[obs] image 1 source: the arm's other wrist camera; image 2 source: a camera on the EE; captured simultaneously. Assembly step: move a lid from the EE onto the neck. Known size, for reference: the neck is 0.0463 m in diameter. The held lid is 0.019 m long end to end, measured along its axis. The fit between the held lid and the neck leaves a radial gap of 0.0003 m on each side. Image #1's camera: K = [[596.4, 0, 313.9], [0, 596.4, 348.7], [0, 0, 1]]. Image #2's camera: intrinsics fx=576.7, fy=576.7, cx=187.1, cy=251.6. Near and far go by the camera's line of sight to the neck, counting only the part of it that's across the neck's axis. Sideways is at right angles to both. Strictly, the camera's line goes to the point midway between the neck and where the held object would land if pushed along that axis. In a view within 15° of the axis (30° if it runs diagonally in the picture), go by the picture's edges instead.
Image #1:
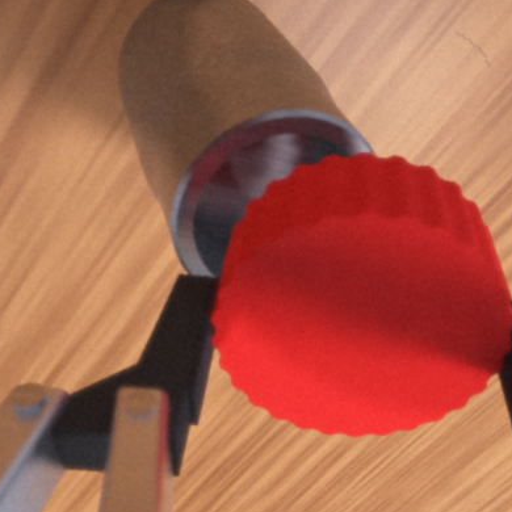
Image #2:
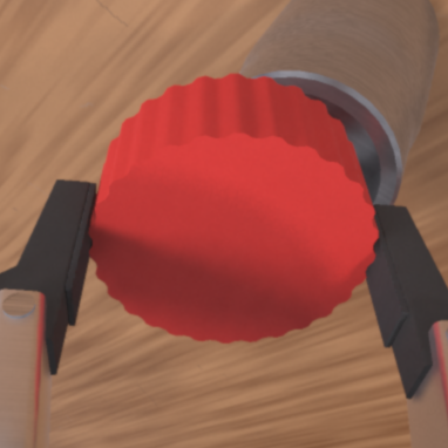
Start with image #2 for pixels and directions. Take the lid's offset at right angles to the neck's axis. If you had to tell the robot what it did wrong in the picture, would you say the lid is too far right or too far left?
I'd say it's too far left.

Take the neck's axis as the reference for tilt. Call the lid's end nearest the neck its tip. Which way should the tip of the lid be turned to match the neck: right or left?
Right
